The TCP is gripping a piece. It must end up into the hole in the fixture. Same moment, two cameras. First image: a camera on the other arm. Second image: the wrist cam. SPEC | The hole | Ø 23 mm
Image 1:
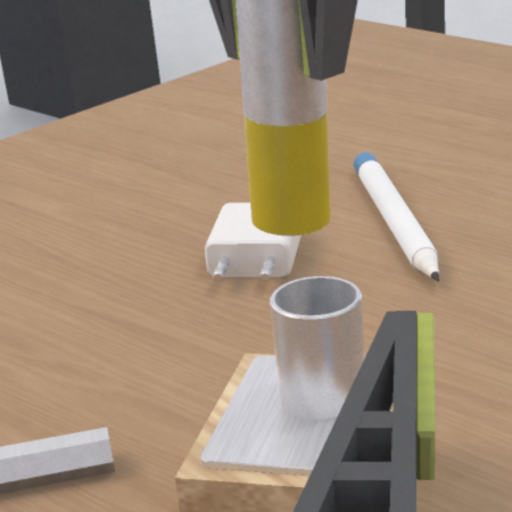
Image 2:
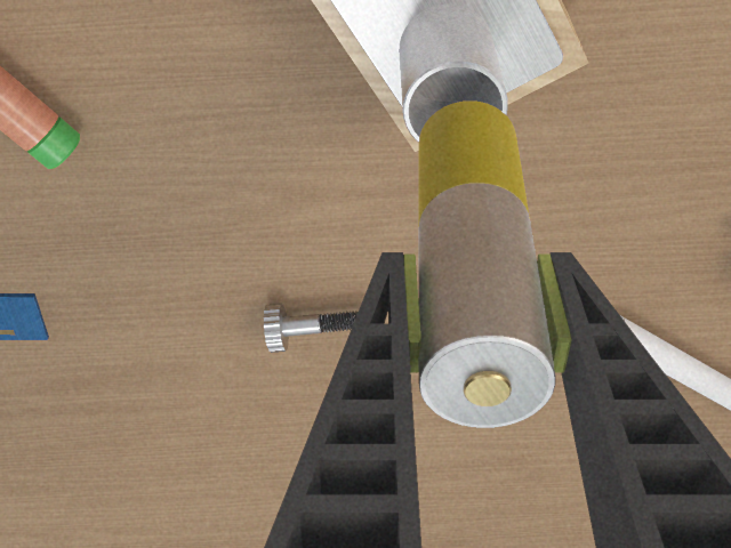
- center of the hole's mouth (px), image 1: (315, 296)
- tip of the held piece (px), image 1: (291, 219)
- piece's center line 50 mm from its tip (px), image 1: (281, 33)
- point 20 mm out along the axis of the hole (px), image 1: (310, 230)
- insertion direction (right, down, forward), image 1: [0.03, 0.87, 0.49]
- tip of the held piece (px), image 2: (467, 143)
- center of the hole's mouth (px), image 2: (455, 110)
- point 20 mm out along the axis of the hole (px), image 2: (462, 155)
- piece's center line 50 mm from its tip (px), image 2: (479, 298)
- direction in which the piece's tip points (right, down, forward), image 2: [0.05, -0.65, 0.76]
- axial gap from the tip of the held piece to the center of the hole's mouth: 26 mm
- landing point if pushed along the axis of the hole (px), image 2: (457, 85)
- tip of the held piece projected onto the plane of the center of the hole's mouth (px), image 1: (298, 304)
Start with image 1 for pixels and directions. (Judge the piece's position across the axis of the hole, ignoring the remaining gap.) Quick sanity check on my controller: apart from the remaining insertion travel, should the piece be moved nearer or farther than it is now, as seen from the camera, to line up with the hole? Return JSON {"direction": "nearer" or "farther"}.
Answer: {"direction": "farther"}
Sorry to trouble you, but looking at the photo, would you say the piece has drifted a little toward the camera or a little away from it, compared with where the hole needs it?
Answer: toward
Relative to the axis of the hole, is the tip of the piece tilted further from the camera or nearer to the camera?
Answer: further
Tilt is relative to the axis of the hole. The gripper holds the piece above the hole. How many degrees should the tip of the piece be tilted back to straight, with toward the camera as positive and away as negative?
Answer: +2°
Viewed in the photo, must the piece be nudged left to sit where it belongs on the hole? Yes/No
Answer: No
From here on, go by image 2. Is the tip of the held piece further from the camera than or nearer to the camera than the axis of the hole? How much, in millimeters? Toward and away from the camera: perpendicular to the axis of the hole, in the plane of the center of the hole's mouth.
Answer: nearer, 6 mm
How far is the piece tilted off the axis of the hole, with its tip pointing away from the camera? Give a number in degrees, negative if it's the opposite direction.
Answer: 1
